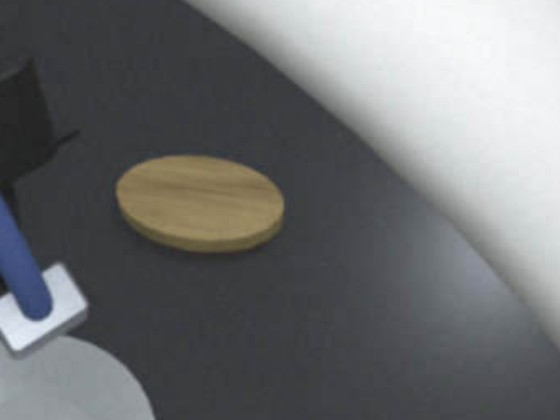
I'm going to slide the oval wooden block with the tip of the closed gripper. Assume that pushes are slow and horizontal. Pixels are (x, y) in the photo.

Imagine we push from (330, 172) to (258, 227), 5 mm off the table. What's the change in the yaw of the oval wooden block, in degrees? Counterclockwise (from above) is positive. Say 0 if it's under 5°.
-19
